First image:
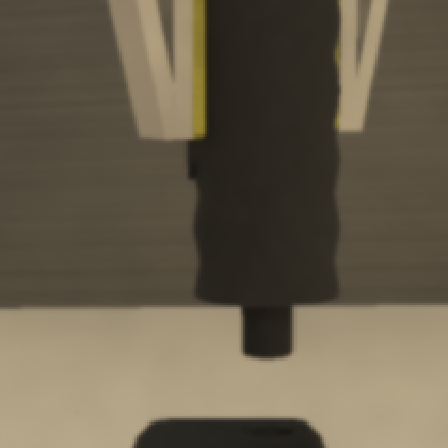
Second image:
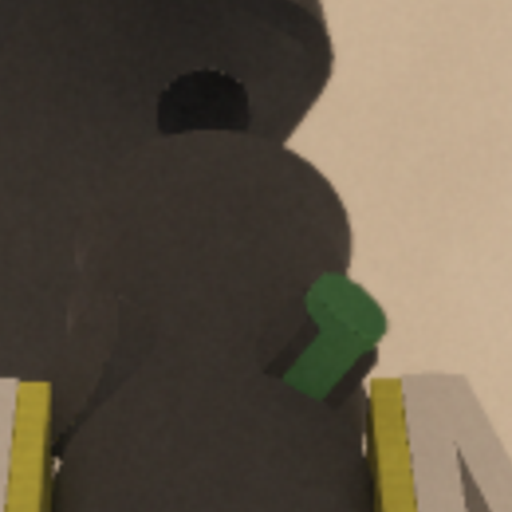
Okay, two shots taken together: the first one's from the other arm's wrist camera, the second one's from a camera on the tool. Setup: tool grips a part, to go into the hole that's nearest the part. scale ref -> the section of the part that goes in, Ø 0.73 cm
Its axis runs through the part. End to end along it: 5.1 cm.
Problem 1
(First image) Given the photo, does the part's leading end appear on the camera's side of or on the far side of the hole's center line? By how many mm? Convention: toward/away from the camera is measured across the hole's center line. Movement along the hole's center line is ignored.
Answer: 0.0 mm

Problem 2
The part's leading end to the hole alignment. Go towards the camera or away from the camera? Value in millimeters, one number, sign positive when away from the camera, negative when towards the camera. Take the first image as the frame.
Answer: 0.0

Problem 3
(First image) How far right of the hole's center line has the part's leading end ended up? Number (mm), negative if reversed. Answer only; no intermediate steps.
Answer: 0.0

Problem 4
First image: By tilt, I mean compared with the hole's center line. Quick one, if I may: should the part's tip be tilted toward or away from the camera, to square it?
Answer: Toward
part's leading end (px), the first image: [267, 353]
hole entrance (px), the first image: [267, 430]
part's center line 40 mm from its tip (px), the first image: [265, 68]
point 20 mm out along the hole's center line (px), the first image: [267, 291]
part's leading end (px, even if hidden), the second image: [212, 180]
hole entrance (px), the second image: [204, 112]
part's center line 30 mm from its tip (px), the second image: [213, 436]
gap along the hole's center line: 11.2 mm
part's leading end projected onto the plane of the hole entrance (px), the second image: [204, 112]
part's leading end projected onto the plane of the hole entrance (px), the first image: [267, 430]
